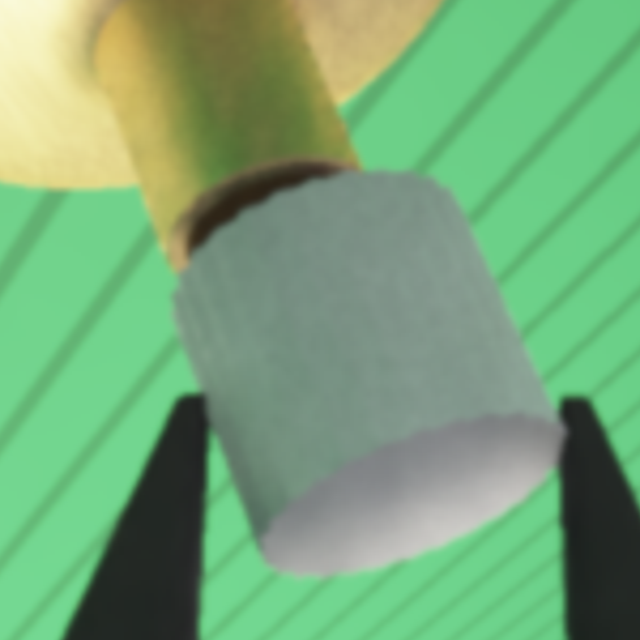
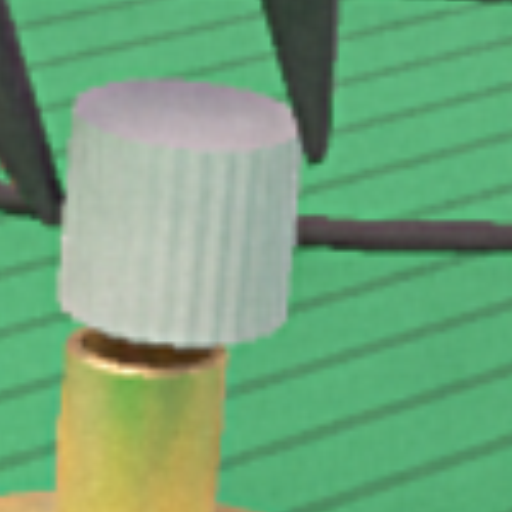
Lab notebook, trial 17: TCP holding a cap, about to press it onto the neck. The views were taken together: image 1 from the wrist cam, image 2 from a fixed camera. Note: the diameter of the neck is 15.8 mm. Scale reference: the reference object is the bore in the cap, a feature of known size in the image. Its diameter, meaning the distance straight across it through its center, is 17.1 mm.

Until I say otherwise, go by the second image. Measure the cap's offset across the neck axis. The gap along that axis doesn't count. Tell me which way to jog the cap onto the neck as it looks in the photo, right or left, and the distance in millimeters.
Left, 2.2 millimeters
